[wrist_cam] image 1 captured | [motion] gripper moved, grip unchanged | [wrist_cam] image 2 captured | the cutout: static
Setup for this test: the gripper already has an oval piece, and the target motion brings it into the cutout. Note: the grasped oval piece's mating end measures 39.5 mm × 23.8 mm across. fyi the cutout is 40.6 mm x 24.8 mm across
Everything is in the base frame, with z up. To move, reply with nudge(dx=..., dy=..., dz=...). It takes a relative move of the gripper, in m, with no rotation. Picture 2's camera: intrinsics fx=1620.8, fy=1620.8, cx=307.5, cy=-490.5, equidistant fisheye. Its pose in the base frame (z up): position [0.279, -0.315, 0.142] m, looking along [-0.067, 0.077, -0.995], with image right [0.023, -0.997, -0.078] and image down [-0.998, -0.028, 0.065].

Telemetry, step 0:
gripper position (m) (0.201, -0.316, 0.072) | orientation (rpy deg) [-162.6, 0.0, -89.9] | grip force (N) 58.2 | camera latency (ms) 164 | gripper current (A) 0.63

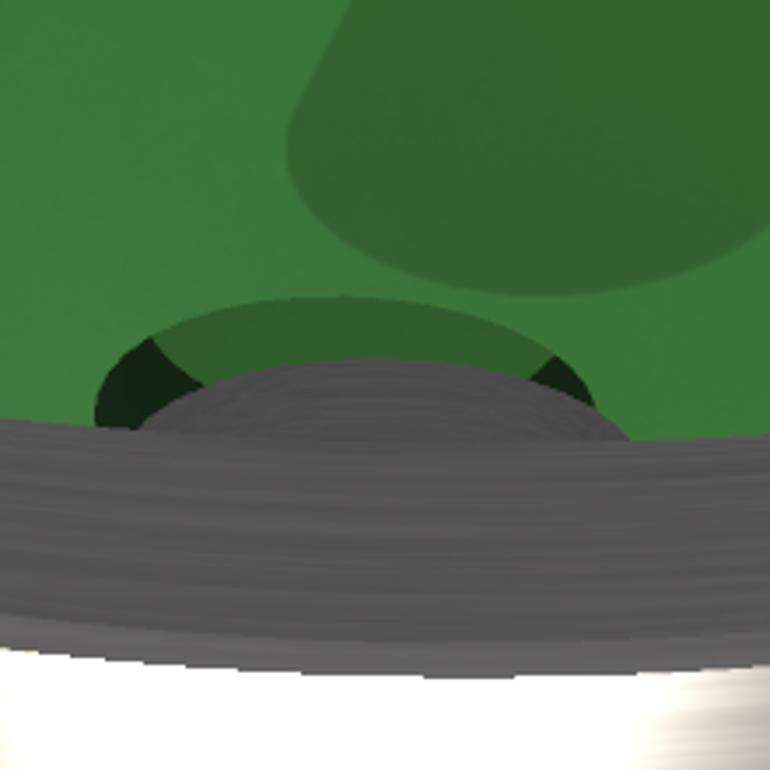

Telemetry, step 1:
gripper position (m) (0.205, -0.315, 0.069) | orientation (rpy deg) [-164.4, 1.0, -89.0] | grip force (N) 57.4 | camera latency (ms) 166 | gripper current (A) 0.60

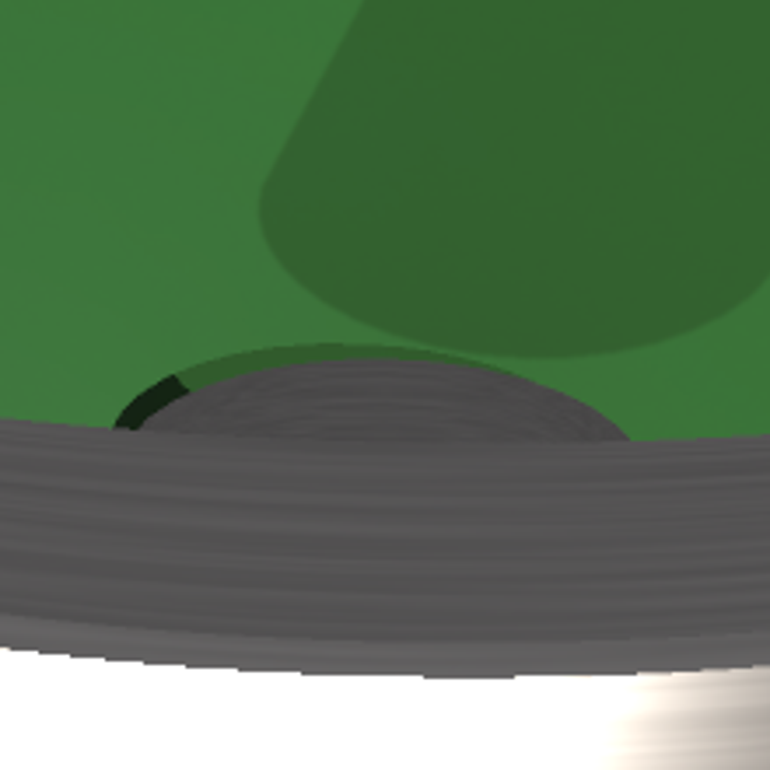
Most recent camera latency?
166 ms

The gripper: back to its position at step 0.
nudge(dx=-0.004, dy=-0.001, dz=0.003)
